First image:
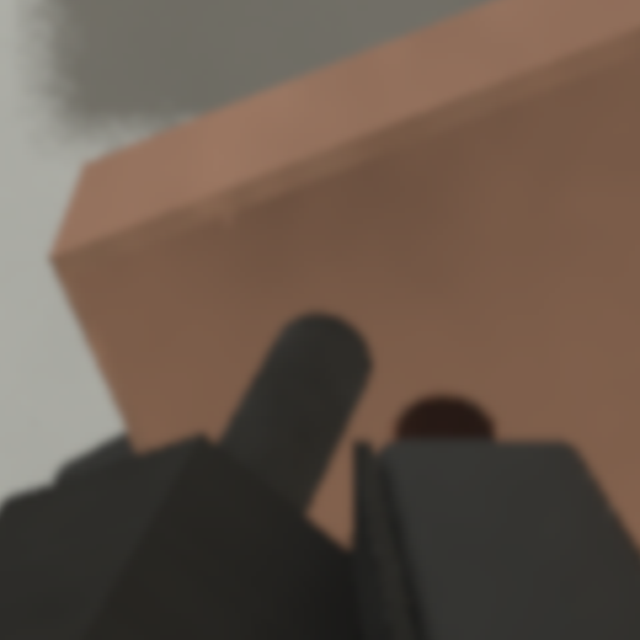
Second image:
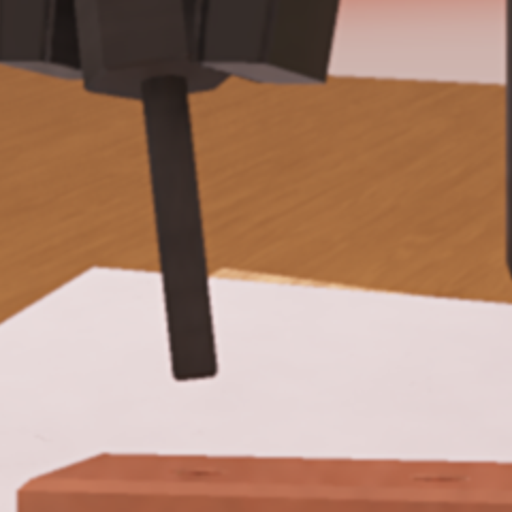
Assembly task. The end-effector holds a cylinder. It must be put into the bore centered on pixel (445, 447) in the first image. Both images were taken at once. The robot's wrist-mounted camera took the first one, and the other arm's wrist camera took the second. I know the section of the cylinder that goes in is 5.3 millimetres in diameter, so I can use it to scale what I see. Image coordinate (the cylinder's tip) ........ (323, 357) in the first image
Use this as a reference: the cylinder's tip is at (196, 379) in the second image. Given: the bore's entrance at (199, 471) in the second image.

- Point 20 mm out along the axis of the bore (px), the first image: (444, 601)
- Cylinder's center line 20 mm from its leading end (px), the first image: (246, 507)
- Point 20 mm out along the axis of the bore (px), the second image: (200, 277)
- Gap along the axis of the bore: 8.9 mm
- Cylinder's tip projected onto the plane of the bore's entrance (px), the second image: (195, 460)
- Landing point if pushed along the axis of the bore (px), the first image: (329, 300)
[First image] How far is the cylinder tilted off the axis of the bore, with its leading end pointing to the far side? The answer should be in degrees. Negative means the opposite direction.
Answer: -1
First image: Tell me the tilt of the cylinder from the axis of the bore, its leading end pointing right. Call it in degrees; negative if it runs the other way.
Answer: 8
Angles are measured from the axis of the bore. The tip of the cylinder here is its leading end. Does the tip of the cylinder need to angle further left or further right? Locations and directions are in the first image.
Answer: Further left
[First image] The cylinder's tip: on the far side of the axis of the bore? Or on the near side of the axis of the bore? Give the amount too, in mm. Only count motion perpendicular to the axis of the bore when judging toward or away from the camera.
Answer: Near side, 7.8 mm
